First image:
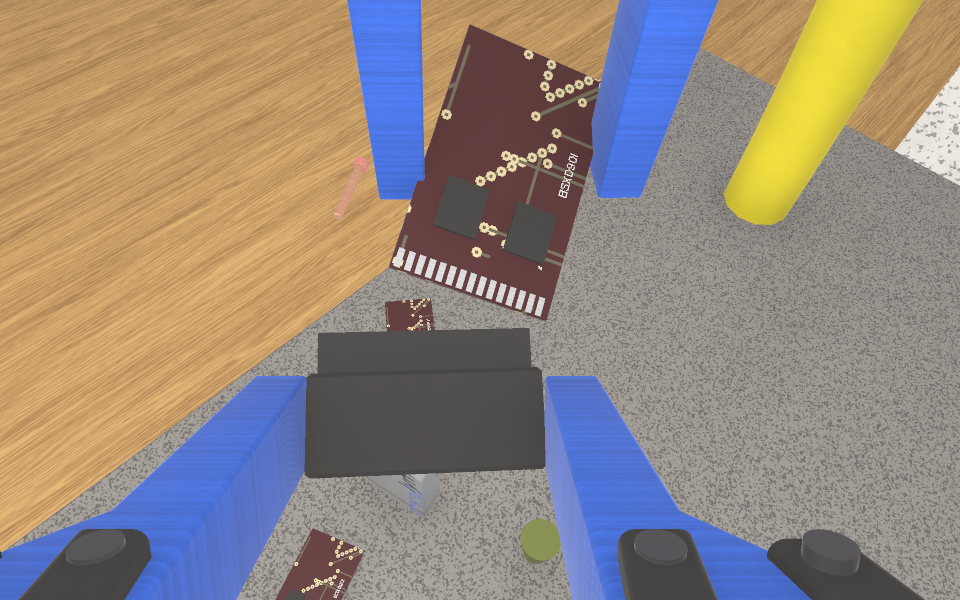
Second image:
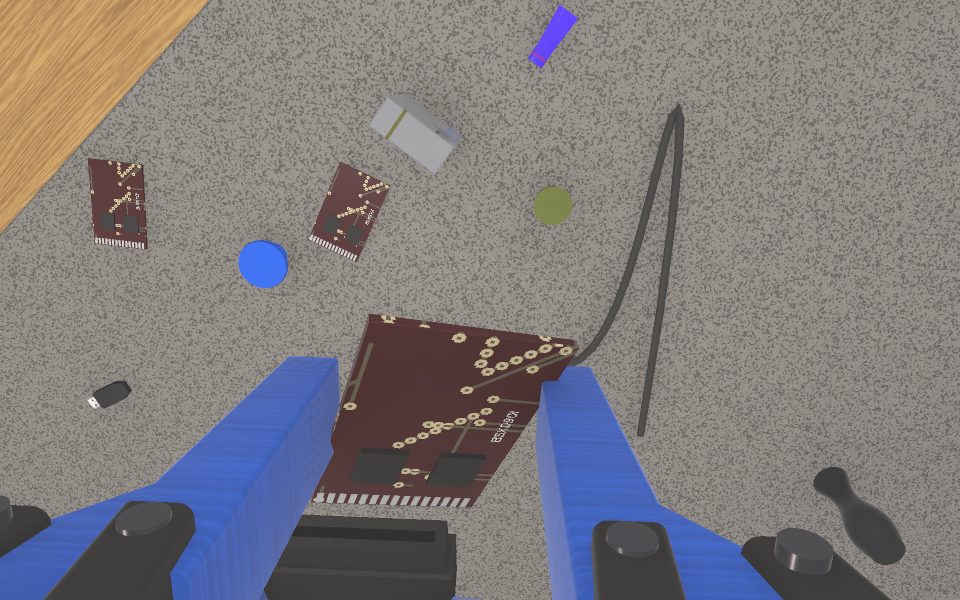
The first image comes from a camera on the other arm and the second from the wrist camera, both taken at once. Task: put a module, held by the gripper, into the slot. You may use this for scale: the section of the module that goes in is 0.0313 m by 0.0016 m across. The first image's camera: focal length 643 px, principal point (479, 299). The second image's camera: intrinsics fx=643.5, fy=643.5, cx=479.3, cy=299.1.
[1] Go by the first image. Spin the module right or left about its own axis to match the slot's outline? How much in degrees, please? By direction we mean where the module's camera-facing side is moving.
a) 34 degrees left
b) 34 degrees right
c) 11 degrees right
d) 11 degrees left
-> d
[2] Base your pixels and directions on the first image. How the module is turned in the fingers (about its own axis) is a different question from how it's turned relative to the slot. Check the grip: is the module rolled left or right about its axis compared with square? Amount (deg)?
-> right, 10 degrees
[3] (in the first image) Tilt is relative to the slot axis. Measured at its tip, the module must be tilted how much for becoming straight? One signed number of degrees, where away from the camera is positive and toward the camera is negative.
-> -2°
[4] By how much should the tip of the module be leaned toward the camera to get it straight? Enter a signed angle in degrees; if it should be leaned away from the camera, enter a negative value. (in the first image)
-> 2°
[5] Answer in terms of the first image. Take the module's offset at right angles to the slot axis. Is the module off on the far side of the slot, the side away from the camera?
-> Yes
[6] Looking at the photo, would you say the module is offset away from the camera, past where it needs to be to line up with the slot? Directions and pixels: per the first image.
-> Yes
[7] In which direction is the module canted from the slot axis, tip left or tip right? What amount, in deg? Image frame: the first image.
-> left, 19 degrees
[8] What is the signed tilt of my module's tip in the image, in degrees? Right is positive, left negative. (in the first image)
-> -19°
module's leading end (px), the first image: (468, 294)
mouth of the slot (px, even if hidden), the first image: (425, 333)
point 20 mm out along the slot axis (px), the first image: (423, 226)
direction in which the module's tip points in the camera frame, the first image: [-0.28, 0.94, -0.19]
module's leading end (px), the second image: (393, 501)
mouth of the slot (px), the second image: (353, 532)
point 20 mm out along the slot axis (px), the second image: (340, 473)
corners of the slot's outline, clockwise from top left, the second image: (275, 523), (435, 530), (433, 541), (271, 534)
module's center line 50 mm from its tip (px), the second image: (477, 334)
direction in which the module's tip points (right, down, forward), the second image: [-0.32, 0.68, 0.66]
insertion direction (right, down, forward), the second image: [-0.01, 0.76, 0.65]
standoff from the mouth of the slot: 7 mm
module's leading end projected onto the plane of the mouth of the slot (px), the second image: (396, 522)
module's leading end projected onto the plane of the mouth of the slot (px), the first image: (470, 334)
